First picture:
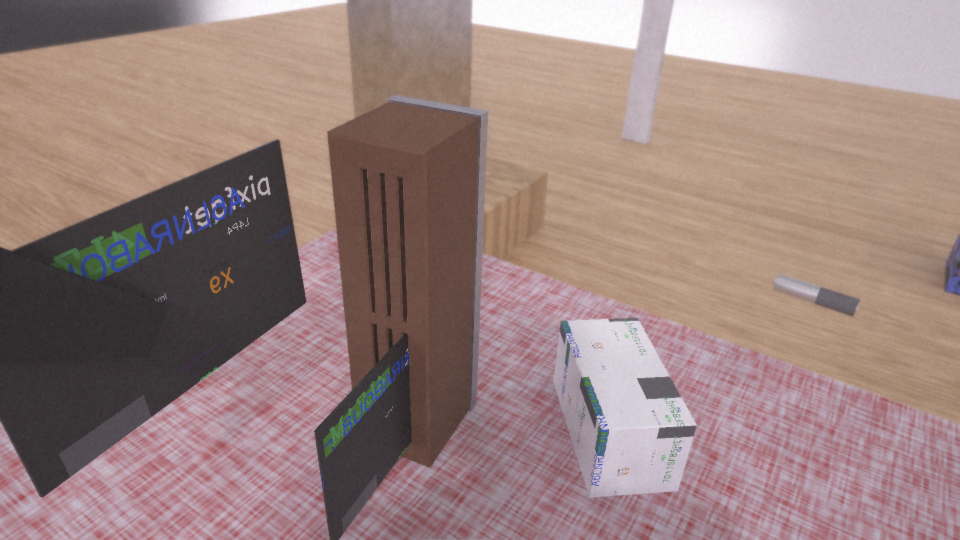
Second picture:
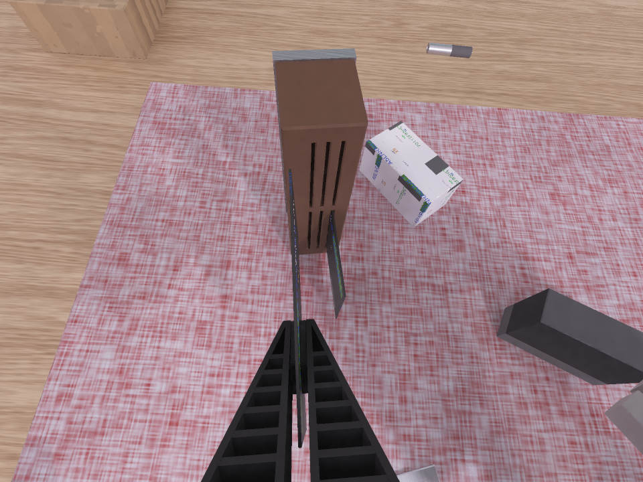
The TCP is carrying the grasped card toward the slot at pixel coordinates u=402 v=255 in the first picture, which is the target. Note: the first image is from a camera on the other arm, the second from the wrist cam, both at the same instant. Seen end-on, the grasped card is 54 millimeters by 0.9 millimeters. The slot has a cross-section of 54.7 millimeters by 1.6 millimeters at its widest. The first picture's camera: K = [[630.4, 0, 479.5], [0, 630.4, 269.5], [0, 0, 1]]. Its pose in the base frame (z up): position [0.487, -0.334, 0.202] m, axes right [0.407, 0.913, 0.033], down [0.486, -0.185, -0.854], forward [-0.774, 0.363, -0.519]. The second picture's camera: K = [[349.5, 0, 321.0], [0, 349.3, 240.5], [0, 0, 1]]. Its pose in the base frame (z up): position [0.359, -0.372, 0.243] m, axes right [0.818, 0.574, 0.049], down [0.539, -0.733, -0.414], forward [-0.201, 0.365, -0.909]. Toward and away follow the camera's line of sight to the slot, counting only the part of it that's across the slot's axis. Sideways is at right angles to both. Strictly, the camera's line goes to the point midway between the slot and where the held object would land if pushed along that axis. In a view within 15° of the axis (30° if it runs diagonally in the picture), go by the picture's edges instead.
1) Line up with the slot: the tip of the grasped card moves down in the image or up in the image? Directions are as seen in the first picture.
Down
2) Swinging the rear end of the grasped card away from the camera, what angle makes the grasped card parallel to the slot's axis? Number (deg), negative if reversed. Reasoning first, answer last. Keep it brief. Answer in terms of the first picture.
If it were straight, the grasped card would be seen about 48° from end-on
It's seen about 51° from end-on
Its rear end leans 51 - 48 = 3° away from the camera, so its leading end points towards the camera
=> -3
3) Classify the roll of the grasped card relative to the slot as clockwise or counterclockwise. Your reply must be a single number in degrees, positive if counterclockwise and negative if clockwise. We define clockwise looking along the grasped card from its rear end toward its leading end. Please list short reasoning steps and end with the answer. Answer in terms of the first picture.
Across its leading end, its midline runs from [279, 144] to [305, 298]
Matched to the slot, that would run from [282, 144] to [303, 297]
So it's rolled about 2° counterclockwise
=> 2
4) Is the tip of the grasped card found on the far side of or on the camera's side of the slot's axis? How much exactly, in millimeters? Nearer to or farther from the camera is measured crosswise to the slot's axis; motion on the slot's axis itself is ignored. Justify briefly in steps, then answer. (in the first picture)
The first picture: leading end at [293, 226], slot at [402, 255]
The second picture: leading end at [294, 206], slot at [337, 178]
Let g be the gap along the axis, d the offset away from the first picture's camera, and s the offset downward in the first picture
s ≈ -27.3 mm
In the first picture it looks 18.5 mm out along the axis: 0.67 g + 0.74 d + 0.07 s = 18.5
In the second picture it looks -20.1 mm across the axis (right is positive): -0.85 d + 0.53 s = -20.1
Solving: g = 23.1 mm, d = 6.6 mm
=> 6.6 mm to the far side
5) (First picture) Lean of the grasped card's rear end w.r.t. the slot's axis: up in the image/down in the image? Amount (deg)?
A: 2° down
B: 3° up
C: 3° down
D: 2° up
D
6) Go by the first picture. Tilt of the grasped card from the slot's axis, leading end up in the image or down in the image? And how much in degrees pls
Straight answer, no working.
2° down
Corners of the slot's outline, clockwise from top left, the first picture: [397, 180], [401, 181], [406, 322], [402, 320]
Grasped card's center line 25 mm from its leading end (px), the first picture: [229, 263]
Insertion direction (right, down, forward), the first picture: [0.41, -0.46, 0.79]
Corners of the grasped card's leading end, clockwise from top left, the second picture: [288, 170], [291, 170], [297, 232], [296, 232]
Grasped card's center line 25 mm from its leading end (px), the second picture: [296, 261]
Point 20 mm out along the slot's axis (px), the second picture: [343, 213]
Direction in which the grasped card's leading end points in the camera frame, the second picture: [-0.07, -0.91, 0.41]
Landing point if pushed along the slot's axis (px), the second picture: [289, 162]
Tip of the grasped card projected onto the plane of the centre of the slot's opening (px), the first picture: [338, 197]
